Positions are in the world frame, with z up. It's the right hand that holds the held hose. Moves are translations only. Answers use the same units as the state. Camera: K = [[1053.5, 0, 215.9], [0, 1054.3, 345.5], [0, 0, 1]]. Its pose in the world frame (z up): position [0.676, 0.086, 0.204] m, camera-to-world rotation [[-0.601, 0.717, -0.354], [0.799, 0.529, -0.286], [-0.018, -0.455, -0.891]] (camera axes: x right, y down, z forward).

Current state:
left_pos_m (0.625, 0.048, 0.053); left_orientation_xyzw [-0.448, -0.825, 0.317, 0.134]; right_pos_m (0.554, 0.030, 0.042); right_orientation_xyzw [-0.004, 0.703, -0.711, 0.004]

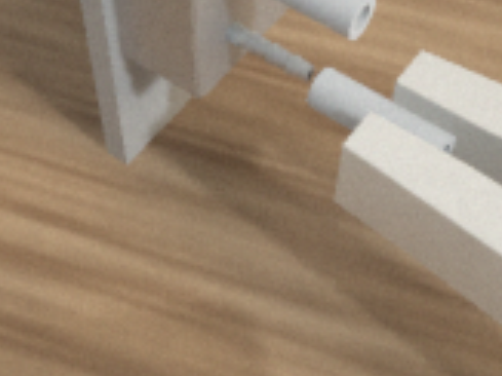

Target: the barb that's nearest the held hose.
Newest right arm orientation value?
[-0.004, 0.703, -0.711, 0.004]
